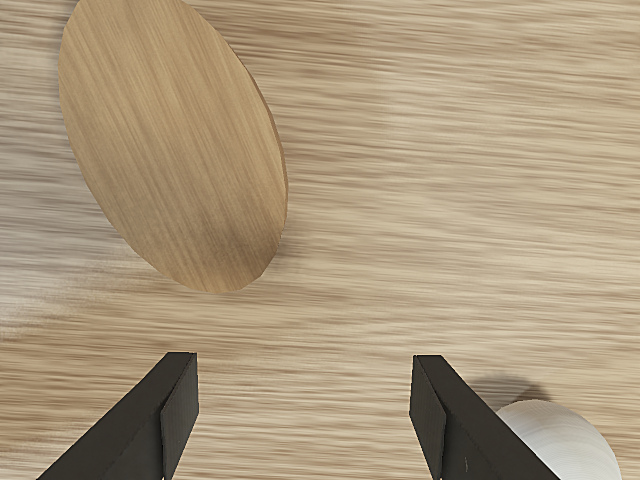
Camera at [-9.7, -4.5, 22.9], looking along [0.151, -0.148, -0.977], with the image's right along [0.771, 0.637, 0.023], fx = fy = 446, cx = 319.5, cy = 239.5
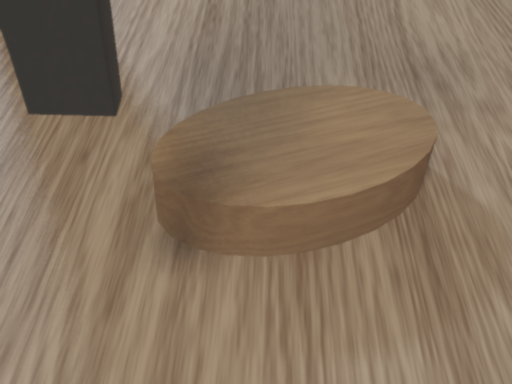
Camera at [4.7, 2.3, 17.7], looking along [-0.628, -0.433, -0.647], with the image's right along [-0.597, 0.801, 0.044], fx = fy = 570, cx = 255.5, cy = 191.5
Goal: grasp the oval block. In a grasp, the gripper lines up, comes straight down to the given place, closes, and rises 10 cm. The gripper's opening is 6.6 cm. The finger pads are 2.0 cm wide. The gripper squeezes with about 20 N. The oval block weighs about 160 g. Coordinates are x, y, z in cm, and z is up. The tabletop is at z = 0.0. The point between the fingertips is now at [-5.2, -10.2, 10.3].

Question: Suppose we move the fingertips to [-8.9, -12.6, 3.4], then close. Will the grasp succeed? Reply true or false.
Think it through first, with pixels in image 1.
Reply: Open fingertips: [139, 294] and [284, 296]
Their height above the table: 3.4 cm
Way in: clear.
Between the pads: nothing. They close 0.6 cm short of it.
Answer: false

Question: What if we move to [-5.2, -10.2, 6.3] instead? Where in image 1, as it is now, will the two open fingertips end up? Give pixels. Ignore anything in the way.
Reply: [223, 329] and [389, 331]

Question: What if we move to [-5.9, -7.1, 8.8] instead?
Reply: [248, 281] and [447, 284]
